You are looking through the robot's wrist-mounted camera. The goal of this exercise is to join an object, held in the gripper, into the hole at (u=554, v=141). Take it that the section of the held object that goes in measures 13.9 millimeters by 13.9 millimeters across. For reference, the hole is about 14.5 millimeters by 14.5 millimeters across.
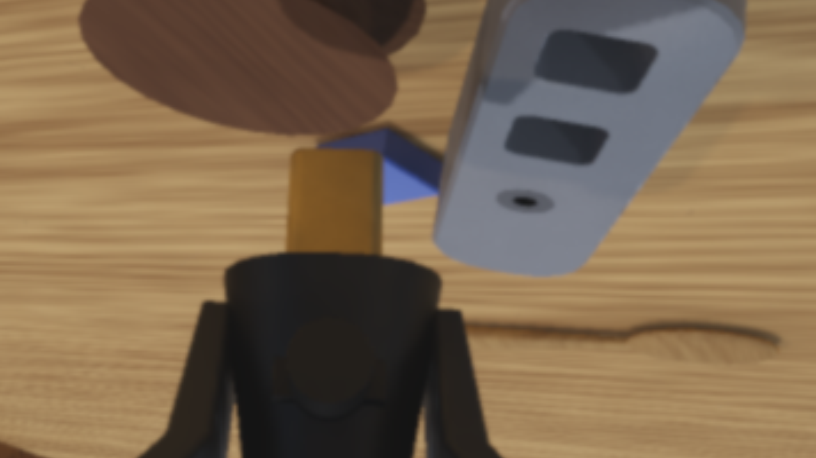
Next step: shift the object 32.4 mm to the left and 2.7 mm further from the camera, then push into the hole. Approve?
Not yet. That move goes the wrong way. Swing the object's back end 9 degrees to the left, pivoting on its leading end. Shift the object 32.4 mm to the right and 2.7 mm further from the camera. Then slide it straight in.
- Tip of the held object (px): [336, 166]
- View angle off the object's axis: 67 degrees
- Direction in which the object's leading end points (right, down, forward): [0.03, -0.92, 0.39]
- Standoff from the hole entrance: 11.0 mm
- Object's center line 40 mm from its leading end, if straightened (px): [285, 426]
